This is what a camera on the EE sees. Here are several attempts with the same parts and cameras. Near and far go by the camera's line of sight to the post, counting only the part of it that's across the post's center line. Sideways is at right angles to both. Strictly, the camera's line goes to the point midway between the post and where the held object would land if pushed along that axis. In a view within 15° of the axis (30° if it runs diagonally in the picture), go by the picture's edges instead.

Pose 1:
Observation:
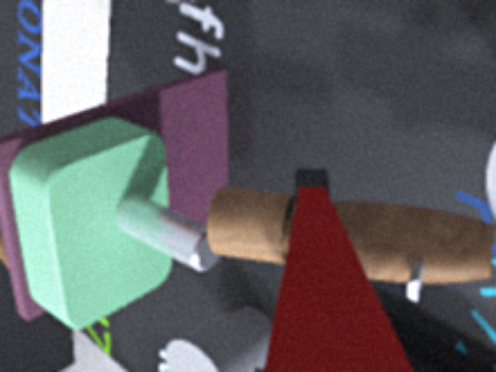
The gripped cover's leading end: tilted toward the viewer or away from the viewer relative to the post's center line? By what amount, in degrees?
toward, 13°
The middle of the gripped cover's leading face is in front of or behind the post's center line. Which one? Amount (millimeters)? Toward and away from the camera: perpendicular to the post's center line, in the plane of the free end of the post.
in front, 6.5 mm
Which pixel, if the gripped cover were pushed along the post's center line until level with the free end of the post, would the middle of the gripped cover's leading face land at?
(209, 215)

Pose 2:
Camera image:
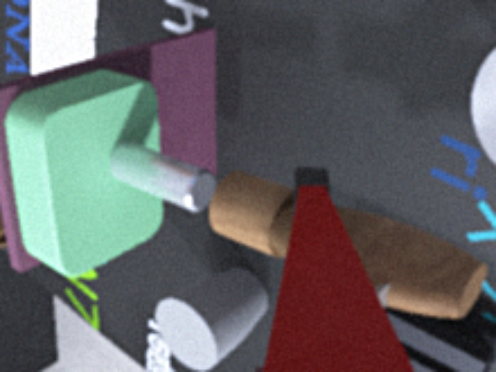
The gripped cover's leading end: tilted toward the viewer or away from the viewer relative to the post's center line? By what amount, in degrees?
0°
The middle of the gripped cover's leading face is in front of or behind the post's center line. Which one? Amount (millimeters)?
0.0 mm
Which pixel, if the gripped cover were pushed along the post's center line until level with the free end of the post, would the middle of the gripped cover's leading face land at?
(203, 191)

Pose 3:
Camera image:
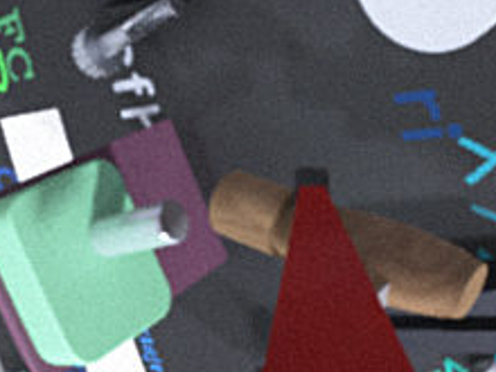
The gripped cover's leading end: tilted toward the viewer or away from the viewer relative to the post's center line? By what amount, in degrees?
toward, 3°
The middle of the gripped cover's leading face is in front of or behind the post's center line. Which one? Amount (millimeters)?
behind, 7.8 mm
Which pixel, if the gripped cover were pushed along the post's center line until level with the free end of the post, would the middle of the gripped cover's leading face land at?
(194, 210)

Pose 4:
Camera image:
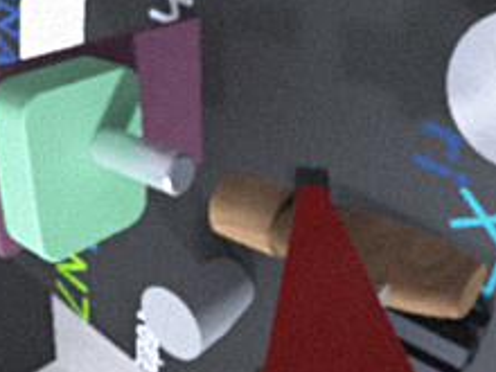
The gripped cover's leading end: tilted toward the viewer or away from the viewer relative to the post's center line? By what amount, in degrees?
0°
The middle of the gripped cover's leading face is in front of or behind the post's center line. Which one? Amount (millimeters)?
behind, 3.5 mm
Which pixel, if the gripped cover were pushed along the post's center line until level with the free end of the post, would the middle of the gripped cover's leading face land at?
(187, 185)

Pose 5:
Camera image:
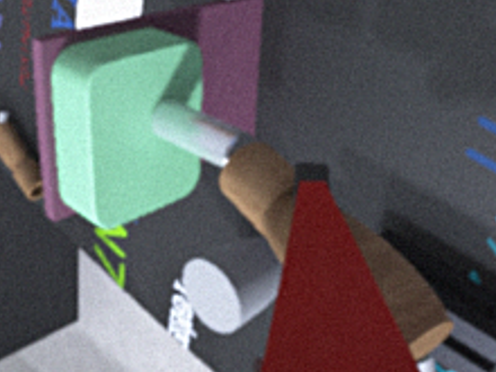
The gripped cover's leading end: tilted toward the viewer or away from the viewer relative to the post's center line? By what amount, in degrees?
away, 5°
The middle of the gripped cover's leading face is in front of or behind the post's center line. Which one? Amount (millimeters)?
in front, 3.8 mm
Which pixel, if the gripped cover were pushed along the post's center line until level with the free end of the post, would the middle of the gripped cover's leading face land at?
(228, 160)

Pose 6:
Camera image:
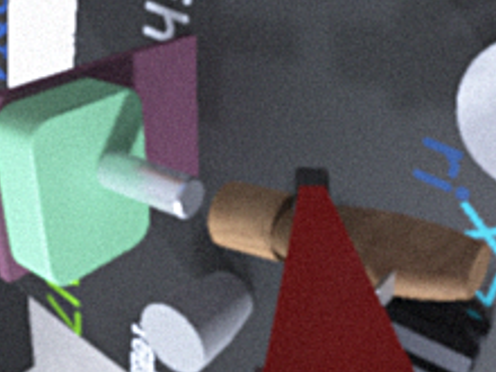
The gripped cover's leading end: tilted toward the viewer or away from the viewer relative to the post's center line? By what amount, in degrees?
away, 3°
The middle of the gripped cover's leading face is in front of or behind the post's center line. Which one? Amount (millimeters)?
0.0 mm
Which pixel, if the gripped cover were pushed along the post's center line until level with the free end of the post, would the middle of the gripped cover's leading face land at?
(191, 199)

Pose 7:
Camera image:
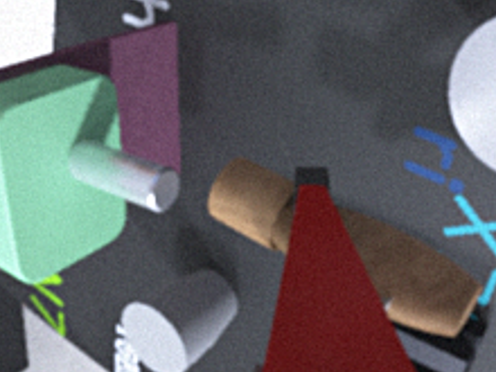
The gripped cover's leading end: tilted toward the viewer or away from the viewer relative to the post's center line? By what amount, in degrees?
toward, 5°
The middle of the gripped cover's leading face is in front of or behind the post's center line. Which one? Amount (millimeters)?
behind, 8.6 mm
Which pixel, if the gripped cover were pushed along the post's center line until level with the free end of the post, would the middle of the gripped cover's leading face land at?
(193, 175)

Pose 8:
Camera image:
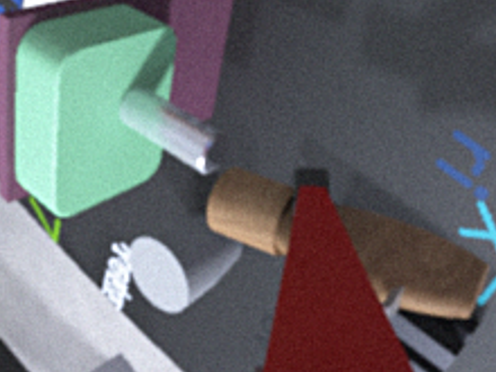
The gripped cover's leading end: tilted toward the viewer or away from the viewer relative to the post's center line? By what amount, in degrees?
0°
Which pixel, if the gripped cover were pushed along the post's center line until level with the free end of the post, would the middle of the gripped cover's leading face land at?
(200, 182)
